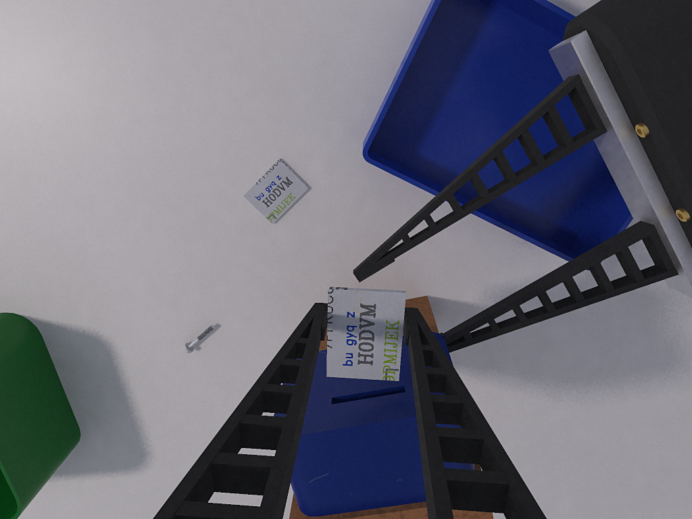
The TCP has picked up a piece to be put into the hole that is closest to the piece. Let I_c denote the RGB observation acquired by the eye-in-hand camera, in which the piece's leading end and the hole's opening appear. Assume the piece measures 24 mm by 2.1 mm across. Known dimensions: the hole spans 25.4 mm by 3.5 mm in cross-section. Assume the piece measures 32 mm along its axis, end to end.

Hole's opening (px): [368, 394]
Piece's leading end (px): [362, 377]
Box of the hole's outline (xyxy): [331, 385, 405, 404]
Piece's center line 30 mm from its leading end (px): [366, 295]
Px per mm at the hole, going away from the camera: 1.8
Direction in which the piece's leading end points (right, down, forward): [-0.03, 0.94, 0.35]
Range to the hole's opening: 16.4 cm
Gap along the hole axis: 8 mm
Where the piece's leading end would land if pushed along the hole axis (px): [367, 397]
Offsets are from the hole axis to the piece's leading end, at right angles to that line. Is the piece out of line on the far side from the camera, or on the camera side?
On the camera side, 1 mm.
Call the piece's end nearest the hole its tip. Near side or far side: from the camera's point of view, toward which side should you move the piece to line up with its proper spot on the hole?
Far side
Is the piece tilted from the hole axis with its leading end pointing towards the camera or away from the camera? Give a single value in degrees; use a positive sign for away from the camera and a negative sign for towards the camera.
2.2
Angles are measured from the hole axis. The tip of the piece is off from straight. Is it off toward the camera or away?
away
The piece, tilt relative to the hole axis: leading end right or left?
Left
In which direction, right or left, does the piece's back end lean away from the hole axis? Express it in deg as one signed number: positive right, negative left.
14.3
